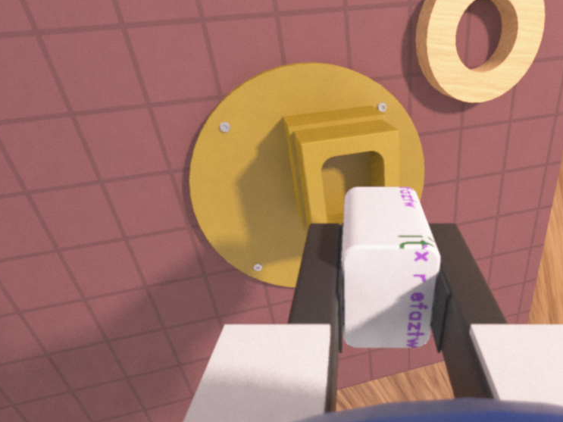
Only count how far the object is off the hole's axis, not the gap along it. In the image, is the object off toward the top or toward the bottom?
Top
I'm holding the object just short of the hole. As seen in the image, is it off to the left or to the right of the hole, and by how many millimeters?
To the left, 1.4 mm
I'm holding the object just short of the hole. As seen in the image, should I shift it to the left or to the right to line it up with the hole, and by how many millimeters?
To the right, 1.4 mm
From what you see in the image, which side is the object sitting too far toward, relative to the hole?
The left
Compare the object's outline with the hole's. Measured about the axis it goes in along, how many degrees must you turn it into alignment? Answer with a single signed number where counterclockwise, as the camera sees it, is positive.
+4.0 degrees
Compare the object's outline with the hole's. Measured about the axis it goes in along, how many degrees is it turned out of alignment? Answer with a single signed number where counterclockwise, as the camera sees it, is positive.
-4.0 degrees
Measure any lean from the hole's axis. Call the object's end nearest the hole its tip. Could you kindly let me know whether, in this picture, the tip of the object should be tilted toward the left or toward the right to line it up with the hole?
The tip should be tilted toward the left.
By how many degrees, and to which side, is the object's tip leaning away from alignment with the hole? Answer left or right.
14.9 degrees, right
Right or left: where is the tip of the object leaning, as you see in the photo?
right
